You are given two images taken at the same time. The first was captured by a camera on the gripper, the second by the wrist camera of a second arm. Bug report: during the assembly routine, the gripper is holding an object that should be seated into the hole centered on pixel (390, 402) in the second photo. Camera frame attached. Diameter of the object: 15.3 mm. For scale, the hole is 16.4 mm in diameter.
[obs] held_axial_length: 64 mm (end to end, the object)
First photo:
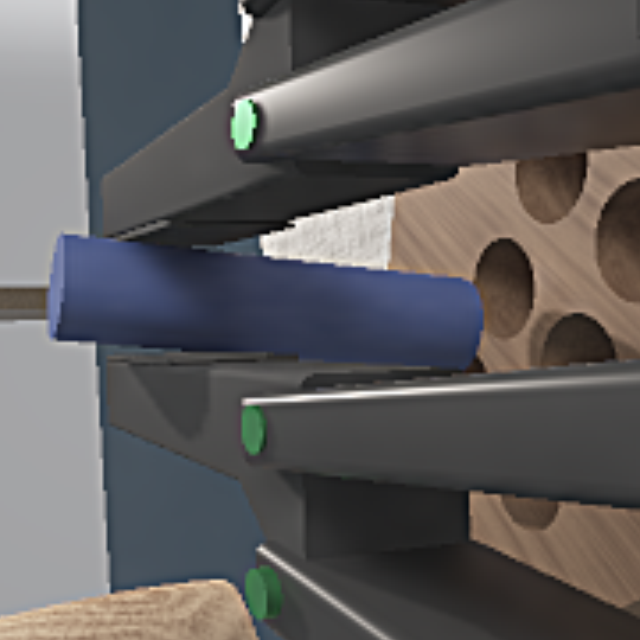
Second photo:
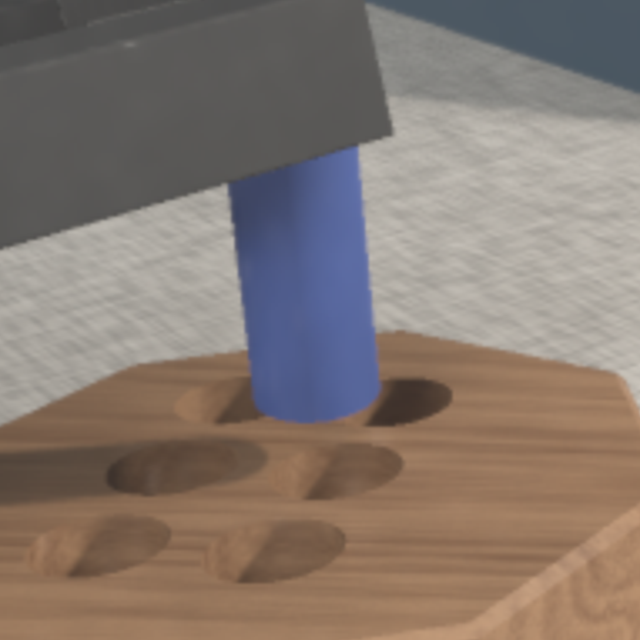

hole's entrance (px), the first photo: [462, 391]
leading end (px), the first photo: [455, 326]
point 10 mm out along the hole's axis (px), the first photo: [409, 394]
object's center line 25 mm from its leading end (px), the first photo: [308, 311]
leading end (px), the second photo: [317, 392]
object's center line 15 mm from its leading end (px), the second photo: [305, 284]
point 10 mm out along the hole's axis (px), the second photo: [381, 332]
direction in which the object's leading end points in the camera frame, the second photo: [-0.02, 0.88, 0.47]
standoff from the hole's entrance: 8.4 mm
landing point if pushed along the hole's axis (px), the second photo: [325, 453]
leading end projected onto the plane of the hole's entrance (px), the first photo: [502, 324]
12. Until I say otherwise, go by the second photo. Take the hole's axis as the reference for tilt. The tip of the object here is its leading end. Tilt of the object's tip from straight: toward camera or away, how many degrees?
Away, 6.2°
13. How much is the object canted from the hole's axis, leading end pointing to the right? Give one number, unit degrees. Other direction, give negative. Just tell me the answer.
-1.8
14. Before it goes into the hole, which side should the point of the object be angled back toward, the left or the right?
It should be angled back toward the right.
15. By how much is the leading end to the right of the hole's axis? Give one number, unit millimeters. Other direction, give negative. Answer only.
-9.0
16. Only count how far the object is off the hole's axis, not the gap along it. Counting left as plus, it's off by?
9.0 mm
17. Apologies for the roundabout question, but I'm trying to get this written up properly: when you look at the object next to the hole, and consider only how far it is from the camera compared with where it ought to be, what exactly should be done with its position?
Move it farther from the camera
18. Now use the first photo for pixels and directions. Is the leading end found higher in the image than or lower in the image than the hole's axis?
higher
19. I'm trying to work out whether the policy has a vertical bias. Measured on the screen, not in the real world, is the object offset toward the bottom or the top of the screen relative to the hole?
Top
